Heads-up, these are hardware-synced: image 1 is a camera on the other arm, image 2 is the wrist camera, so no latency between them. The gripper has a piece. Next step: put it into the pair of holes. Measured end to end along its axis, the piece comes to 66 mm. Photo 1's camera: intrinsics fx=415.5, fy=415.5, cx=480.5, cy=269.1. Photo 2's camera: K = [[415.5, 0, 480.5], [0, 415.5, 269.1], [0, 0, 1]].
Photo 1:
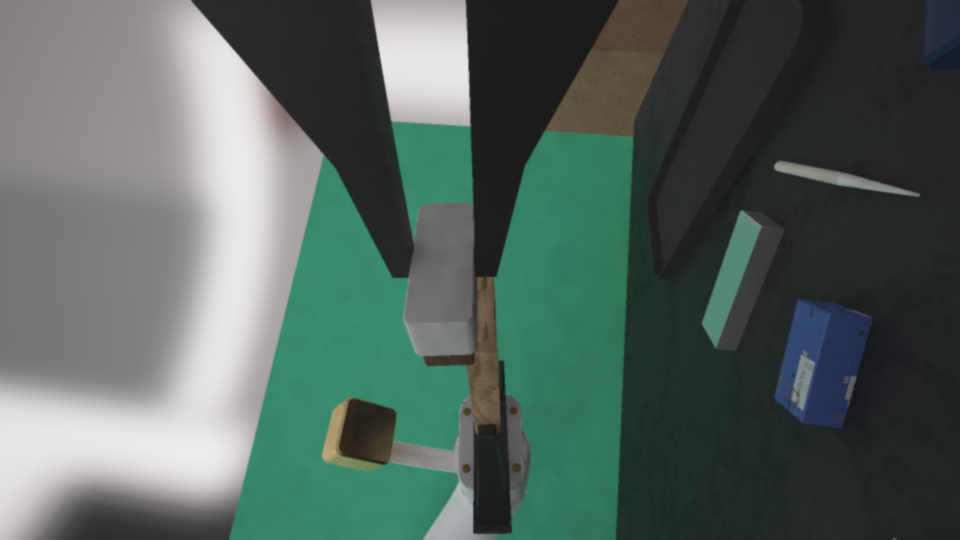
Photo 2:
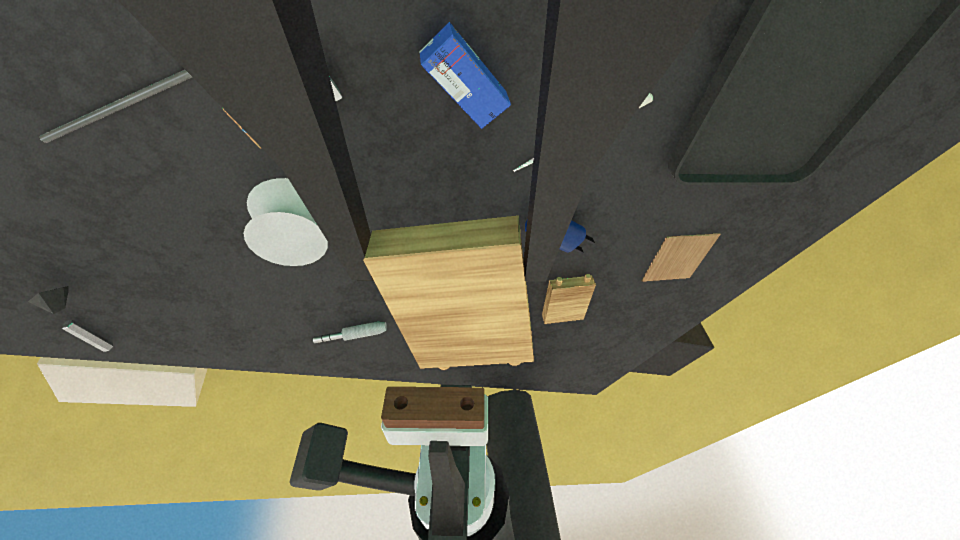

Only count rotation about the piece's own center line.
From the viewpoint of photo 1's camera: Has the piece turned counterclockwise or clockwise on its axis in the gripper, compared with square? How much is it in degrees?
0 degrees

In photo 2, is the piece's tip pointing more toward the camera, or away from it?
away
